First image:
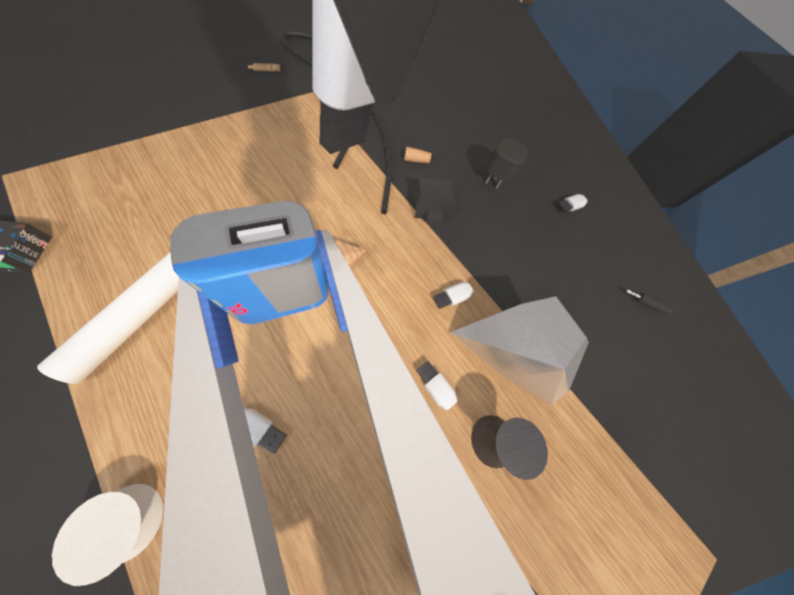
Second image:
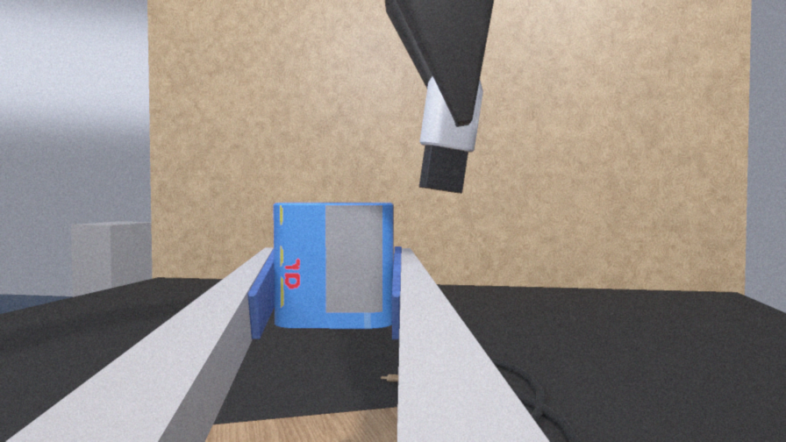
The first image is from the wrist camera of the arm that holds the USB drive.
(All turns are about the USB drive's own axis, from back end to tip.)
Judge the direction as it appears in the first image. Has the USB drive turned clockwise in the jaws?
no

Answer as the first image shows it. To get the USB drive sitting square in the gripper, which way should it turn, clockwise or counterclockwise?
clockwise

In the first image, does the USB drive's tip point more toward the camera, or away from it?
away

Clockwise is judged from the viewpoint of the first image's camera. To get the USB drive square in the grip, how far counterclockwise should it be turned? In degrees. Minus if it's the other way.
-24
